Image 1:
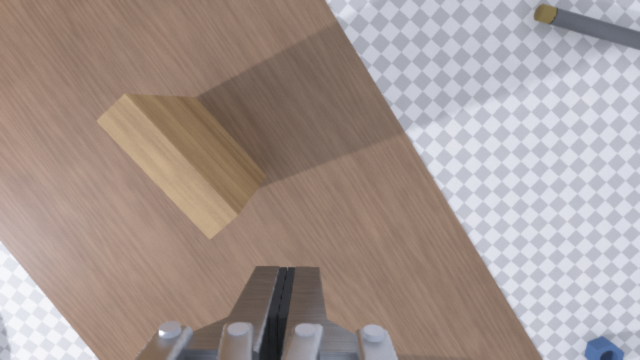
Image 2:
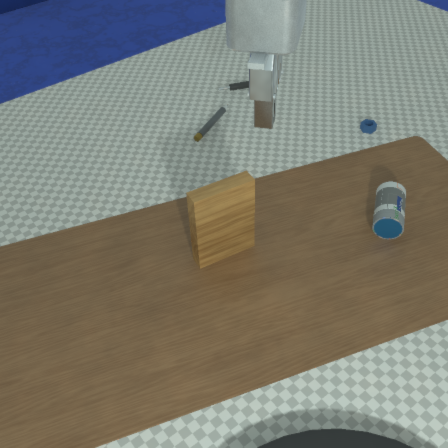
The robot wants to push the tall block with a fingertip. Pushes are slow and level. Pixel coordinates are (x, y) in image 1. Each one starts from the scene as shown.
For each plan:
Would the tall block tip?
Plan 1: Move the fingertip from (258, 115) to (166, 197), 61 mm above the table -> Yes
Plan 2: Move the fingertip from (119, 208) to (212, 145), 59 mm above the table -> Yes
